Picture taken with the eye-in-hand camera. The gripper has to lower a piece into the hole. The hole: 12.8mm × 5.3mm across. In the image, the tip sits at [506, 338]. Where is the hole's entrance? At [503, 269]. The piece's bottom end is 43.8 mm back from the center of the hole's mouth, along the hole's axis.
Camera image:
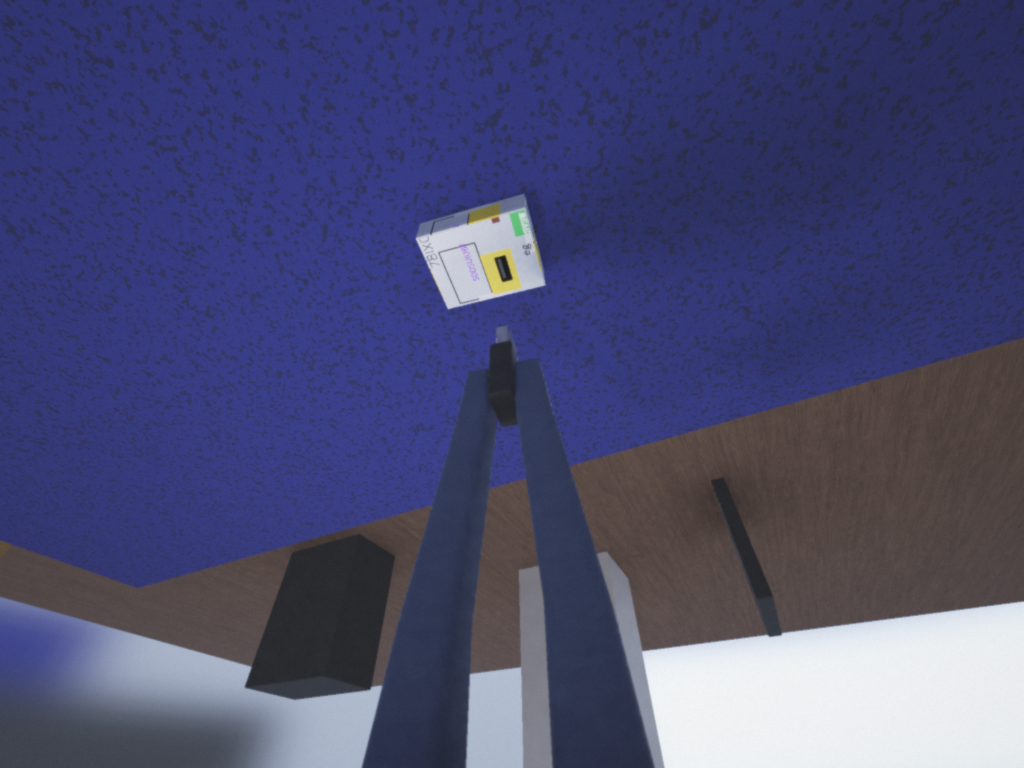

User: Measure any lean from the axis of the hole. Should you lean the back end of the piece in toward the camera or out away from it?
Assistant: away

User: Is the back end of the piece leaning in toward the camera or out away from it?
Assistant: toward

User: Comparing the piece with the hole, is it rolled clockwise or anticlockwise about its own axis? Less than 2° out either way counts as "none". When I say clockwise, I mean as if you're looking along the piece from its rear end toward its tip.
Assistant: none

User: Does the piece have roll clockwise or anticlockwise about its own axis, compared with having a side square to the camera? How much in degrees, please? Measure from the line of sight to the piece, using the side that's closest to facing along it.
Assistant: 16.4° anticlockwise

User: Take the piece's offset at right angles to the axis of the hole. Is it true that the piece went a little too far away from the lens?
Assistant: Yes

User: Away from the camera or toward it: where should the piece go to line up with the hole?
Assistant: Toward it
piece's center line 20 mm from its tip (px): [506, 374]
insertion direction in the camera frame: [0.00, -0.70, 0.71]
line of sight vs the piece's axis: 37.0°
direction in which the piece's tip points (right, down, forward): [0.01, -0.67, 0.74]
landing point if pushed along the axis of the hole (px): [506, 276]
